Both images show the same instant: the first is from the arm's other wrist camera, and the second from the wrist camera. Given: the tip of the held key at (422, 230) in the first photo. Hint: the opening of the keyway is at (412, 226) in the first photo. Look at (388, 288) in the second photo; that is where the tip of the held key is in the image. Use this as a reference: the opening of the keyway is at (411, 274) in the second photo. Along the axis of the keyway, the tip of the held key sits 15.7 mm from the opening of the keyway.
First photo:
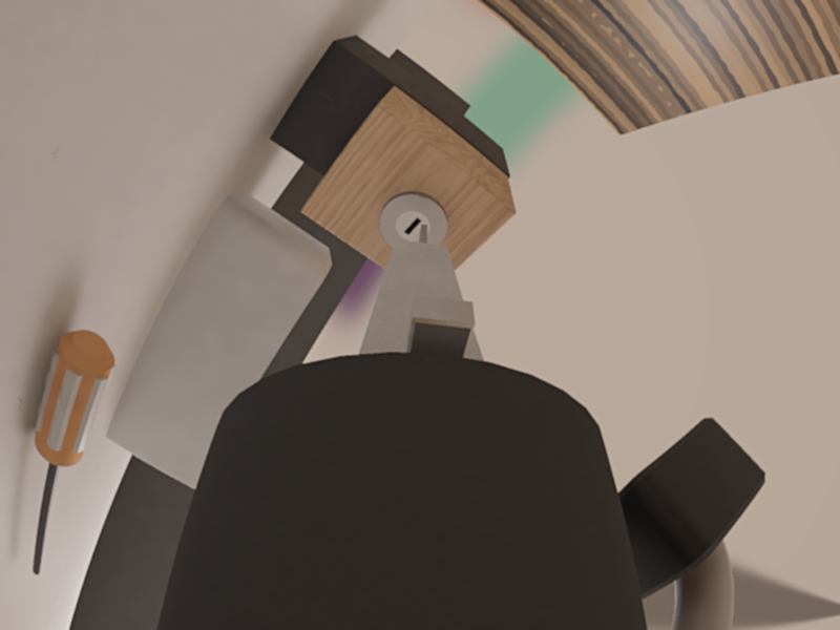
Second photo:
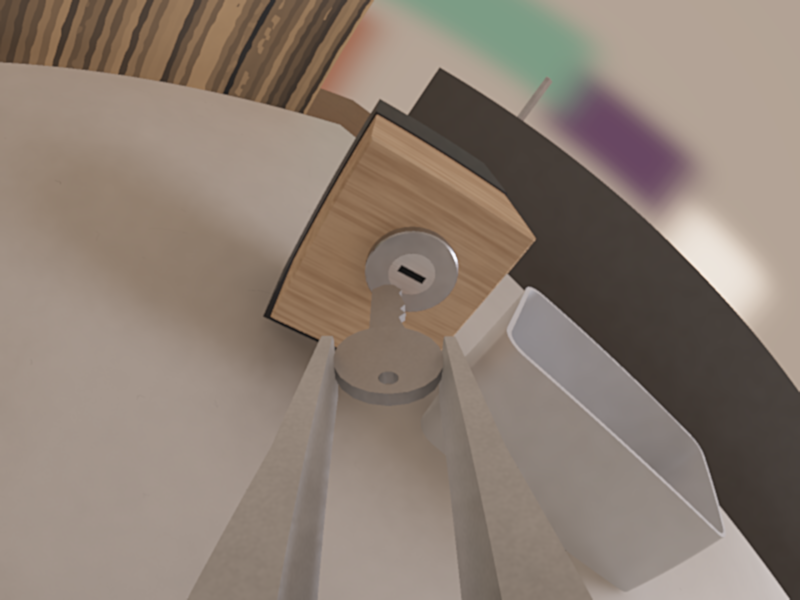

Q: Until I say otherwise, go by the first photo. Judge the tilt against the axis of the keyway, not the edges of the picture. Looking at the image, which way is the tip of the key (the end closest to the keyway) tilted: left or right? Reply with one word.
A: left
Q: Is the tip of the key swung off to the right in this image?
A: No.
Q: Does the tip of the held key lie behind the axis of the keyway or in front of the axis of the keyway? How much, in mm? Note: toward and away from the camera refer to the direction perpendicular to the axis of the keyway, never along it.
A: in front, 7 mm
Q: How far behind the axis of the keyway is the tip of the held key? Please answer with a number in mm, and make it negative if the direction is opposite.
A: -7
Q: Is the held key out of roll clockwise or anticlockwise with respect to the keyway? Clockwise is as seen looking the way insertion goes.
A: anticlockwise
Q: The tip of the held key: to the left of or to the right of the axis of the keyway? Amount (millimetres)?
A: right, 4 mm
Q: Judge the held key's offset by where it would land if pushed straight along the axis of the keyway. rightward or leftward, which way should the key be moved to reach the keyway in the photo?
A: leftward
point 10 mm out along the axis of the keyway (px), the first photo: (410, 237)
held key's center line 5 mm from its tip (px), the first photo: (422, 237)
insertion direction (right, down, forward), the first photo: [0.09, -0.63, 0.77]
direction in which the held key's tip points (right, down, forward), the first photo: [0.01, -0.65, 0.76]
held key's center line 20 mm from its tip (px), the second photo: (388, 327)
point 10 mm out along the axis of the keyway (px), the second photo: (413, 291)
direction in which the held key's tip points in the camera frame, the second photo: [-0.02, -0.49, 0.87]
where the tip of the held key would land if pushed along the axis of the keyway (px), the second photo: (388, 261)
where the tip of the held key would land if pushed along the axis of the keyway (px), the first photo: (426, 213)
